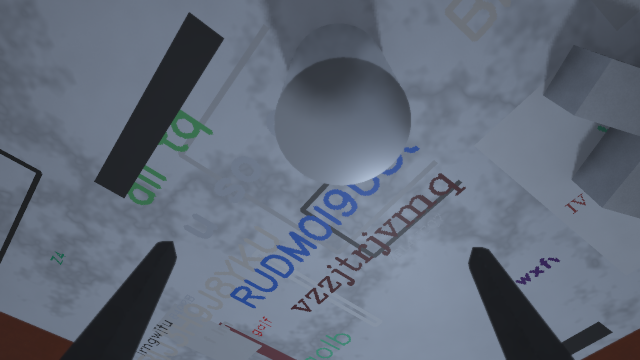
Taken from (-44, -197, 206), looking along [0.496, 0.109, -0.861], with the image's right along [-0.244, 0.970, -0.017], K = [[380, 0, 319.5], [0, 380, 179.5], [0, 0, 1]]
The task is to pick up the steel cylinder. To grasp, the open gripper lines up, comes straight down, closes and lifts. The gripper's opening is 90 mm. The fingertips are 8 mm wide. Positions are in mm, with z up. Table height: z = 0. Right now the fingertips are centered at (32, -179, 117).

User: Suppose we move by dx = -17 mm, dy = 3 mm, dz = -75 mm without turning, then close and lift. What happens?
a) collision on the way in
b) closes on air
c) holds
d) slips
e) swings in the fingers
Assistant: c

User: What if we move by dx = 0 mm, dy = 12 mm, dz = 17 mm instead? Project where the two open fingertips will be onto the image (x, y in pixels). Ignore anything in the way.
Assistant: (197, 298) and (530, 305)

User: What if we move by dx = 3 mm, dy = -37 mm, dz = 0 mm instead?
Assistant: (47, 231) and (349, 237)

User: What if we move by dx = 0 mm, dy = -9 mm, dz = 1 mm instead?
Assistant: (144, 244) and (443, 250)
